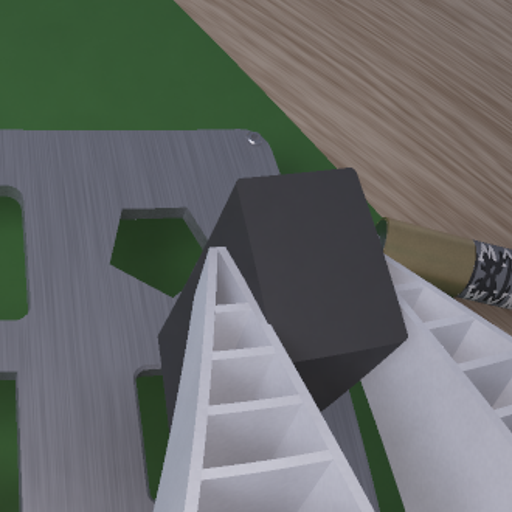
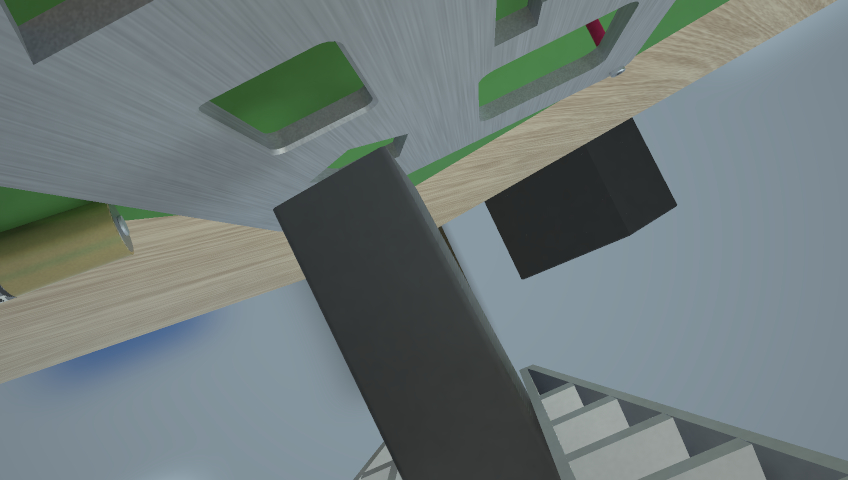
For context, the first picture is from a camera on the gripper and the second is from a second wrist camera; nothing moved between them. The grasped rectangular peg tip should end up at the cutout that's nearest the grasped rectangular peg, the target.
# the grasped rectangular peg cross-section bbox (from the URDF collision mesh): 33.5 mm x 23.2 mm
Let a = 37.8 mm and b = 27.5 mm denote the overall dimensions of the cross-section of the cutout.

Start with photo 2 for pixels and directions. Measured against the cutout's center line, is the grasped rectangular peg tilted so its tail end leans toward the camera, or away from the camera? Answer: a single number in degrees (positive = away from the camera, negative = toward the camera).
-6
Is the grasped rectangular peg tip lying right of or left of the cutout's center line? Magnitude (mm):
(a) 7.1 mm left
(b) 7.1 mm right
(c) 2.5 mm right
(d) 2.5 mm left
c
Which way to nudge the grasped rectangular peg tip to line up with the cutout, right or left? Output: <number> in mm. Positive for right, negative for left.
-2.5
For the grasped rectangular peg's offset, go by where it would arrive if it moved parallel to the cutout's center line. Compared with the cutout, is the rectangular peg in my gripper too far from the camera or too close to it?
It's too far from the camera.
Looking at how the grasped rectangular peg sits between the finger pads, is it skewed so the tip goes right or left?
Left
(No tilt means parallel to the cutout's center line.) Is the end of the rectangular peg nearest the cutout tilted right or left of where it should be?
left
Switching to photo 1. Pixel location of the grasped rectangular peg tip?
(213, 392)
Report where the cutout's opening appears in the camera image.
(196, 429)
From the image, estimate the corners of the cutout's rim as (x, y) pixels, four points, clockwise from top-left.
(135, 368), (233, 361), (258, 489), (152, 503)
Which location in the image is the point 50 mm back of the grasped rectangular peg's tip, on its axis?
(285, 305)
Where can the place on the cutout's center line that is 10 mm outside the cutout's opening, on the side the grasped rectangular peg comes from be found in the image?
(208, 414)
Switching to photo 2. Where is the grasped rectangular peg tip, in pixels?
(353, 197)
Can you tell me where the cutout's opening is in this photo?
(299, 108)
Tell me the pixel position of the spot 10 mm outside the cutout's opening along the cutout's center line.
(319, 150)
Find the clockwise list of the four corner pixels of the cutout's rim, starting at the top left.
(193, 111), (333, 39), (377, 105), (276, 155)
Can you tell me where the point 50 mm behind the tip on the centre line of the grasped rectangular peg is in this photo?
(470, 423)
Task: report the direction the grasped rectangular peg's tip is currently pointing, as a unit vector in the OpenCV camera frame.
[-0.46, -0.86, 0.19]
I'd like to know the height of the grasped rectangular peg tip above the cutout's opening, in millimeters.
21.7 mm
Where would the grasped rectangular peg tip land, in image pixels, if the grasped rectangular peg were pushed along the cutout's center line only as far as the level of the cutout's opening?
(311, 104)
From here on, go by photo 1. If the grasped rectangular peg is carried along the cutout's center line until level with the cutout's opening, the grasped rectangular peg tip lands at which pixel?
(186, 425)
